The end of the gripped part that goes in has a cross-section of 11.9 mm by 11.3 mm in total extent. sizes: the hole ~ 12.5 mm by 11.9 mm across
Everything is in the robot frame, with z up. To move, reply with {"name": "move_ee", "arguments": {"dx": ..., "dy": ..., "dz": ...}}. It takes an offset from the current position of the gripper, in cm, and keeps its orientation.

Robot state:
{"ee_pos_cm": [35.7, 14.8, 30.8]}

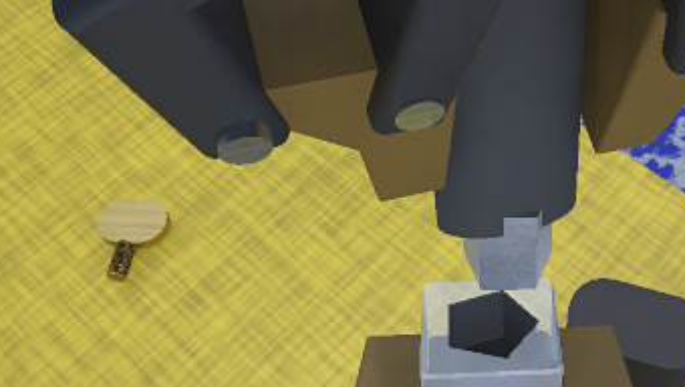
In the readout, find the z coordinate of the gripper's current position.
30.8
